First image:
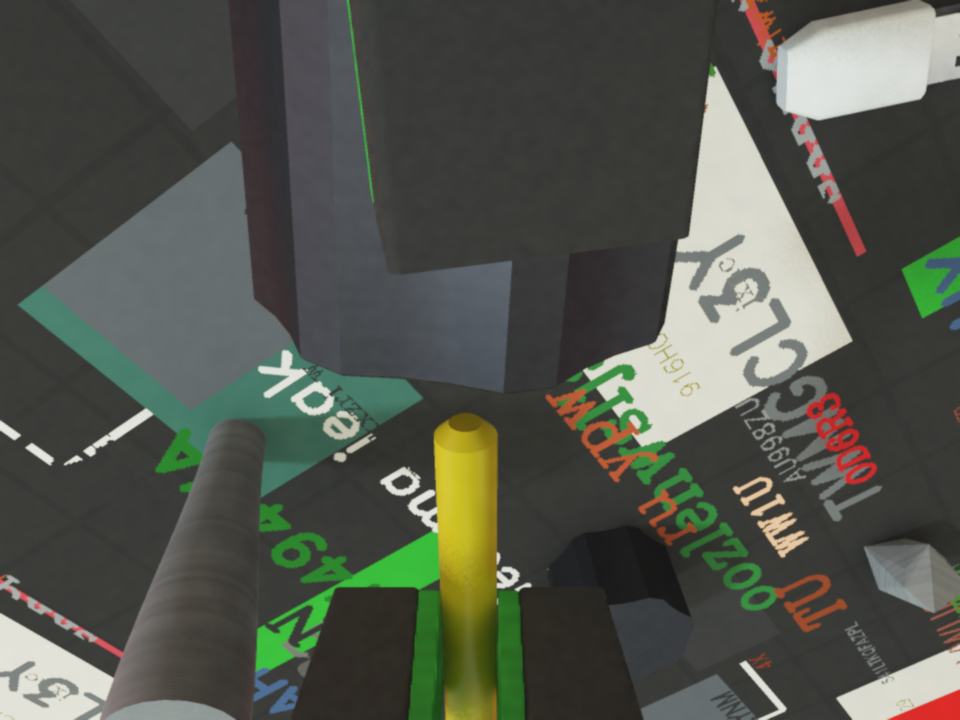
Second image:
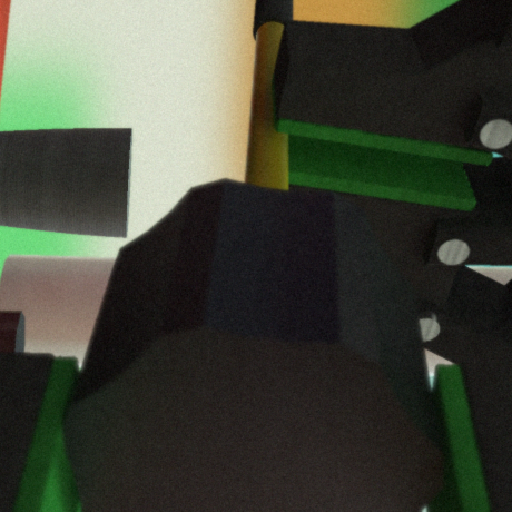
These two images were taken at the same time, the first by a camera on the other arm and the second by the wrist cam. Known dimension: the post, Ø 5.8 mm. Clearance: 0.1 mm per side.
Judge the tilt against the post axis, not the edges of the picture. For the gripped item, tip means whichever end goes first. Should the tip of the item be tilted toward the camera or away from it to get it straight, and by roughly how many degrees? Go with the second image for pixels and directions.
Toward the camera, 3°
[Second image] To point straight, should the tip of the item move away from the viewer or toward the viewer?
toward
